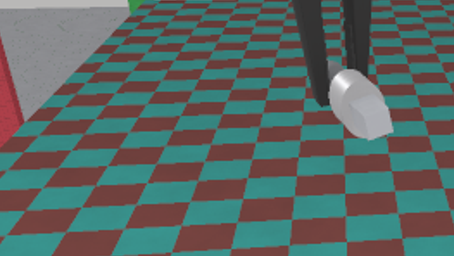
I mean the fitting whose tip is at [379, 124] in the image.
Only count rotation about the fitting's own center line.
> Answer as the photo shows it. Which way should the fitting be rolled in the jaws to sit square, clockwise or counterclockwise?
clockwise
